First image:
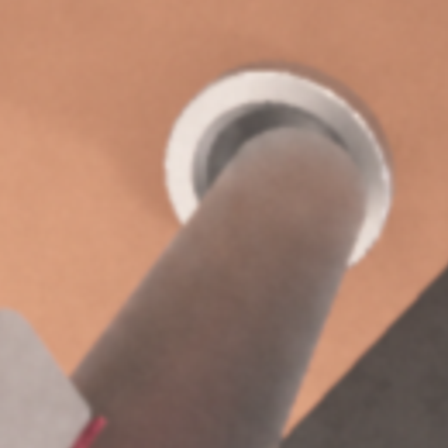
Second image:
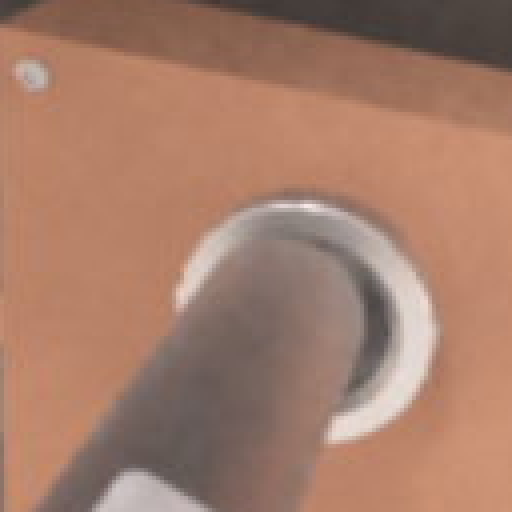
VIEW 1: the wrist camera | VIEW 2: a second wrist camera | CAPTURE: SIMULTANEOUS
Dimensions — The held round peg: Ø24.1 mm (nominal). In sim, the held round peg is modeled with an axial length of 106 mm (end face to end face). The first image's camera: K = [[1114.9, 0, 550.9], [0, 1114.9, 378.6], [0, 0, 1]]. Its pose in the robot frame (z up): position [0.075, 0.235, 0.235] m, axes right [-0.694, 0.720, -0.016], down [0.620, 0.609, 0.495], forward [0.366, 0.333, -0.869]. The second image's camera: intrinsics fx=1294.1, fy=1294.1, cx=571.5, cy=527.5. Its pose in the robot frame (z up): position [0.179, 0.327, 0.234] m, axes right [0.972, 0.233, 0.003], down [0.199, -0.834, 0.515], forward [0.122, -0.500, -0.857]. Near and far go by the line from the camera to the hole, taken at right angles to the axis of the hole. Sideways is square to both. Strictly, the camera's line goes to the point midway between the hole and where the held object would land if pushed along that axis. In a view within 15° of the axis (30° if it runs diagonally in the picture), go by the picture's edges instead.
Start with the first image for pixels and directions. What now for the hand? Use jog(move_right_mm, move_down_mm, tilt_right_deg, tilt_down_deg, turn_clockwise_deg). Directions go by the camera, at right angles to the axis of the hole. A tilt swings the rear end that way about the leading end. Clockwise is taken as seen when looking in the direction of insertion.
jog(-4.6, -0.4, -1, 0, 0)
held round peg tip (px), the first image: (297, 196)
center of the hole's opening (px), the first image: (276, 184)
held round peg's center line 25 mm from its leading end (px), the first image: (264, 256)
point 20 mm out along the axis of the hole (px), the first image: (247, 228)
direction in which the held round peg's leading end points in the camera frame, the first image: [0.00, -0.50, 0.87]
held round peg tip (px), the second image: (282, 317)
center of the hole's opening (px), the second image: (305, 330)
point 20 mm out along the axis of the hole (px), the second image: (280, 386)
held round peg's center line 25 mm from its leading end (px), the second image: (245, 386)
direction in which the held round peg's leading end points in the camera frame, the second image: [0.00, -0.50, 0.87]
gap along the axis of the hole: 0.0048 m
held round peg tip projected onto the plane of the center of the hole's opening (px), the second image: (288, 305)
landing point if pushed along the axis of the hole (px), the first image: (303, 187)
